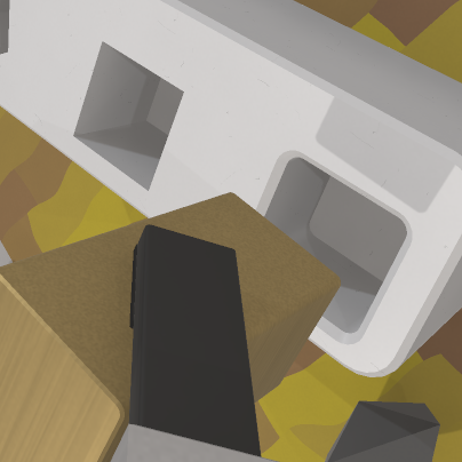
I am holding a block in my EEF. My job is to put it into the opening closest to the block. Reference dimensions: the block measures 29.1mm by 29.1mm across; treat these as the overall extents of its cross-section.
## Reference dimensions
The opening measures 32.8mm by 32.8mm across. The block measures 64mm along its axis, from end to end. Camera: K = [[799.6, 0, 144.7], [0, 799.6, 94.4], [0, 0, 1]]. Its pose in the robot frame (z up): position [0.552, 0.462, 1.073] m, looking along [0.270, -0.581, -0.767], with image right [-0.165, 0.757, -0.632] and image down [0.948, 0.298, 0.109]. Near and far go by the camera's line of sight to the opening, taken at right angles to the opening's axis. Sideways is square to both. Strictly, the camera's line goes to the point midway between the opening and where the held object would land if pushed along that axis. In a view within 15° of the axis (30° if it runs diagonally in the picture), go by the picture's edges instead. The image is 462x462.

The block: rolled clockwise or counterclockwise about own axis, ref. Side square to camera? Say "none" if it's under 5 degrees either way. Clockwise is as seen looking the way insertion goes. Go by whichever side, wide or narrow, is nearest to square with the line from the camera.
counterclockwise
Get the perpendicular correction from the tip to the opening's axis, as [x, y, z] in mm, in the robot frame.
[1.5, -2.7, 0.0]
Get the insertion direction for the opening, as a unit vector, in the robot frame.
[0.00, 0.00, -1.00]
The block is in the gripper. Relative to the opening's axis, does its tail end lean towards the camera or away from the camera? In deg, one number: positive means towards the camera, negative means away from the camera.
+1
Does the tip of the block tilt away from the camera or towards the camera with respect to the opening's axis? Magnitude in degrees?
away, 1 degree
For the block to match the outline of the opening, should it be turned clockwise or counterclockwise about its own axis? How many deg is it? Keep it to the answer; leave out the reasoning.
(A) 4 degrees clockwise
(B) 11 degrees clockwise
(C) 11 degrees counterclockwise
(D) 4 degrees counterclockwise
D
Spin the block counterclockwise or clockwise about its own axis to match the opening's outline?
counterclockwise
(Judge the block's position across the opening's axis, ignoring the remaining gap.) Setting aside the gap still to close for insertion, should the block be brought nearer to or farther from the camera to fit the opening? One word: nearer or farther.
farther
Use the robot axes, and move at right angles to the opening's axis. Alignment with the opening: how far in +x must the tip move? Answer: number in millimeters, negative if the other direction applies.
+2
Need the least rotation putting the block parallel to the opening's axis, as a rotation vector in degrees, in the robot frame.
[0, 2, 0]
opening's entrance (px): x=318, y=246
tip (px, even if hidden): x=253, y=287
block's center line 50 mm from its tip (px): x=85, y=374
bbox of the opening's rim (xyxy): [241, 153, 408, 342]
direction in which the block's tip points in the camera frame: [0.62, -0.08, 0.78]
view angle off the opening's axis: 32 degrees
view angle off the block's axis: 36 degrees
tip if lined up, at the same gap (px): x=241, y=288
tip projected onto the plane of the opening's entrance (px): x=330, y=245
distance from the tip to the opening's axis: 3 mm
